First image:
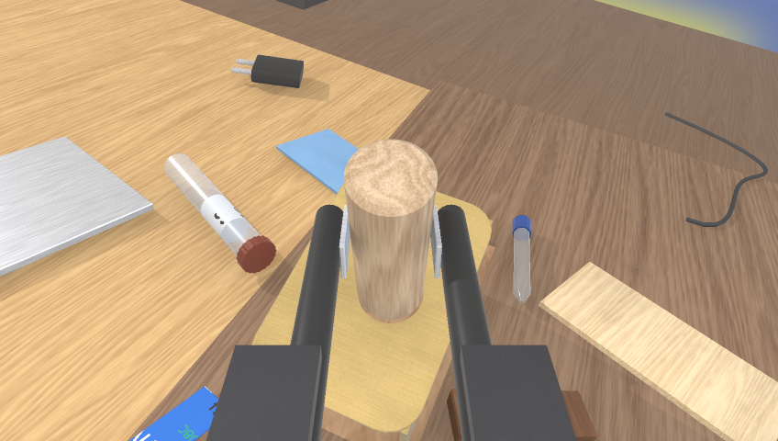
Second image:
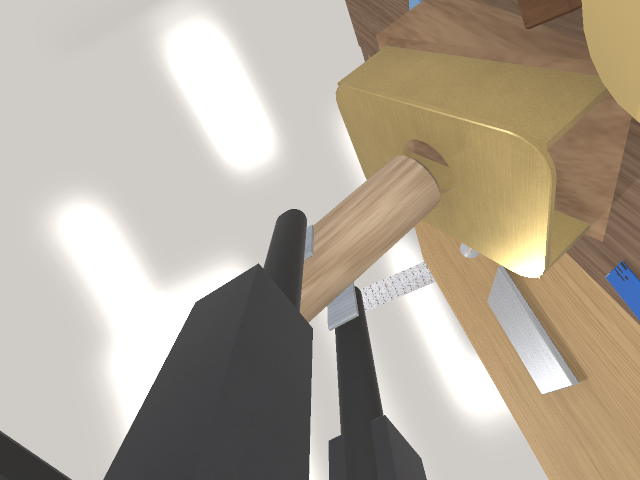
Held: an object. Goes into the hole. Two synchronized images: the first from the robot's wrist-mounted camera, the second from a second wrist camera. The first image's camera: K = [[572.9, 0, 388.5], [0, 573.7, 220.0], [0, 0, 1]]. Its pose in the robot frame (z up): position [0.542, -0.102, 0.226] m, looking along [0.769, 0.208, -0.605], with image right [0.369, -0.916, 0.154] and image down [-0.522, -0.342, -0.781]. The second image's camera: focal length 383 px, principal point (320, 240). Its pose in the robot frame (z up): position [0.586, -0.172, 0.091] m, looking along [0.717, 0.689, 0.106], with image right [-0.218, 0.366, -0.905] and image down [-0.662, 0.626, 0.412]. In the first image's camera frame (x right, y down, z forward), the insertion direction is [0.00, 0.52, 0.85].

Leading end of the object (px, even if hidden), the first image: (390, 290)
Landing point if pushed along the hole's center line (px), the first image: (390, 298)

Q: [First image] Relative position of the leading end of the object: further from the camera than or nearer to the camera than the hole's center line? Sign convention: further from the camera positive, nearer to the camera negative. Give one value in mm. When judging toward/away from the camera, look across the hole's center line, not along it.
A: -3

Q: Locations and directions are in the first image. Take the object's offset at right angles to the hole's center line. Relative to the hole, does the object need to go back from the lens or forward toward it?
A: Back from the lens, 3 mm.
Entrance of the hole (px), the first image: (390, 292)
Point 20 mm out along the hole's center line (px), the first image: (390, 271)
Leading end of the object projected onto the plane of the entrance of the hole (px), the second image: (431, 167)

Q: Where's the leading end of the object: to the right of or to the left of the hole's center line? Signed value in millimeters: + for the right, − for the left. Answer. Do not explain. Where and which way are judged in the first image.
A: 0

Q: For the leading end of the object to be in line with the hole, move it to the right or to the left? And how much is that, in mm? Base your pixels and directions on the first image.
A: 0 mm
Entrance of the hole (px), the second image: (427, 167)
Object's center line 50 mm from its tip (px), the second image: (329, 256)
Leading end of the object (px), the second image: (418, 179)
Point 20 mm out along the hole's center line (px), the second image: (393, 195)
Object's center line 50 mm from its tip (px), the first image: (390, 231)

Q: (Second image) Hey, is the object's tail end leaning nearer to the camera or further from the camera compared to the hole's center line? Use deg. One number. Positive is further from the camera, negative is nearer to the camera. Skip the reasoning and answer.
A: -1
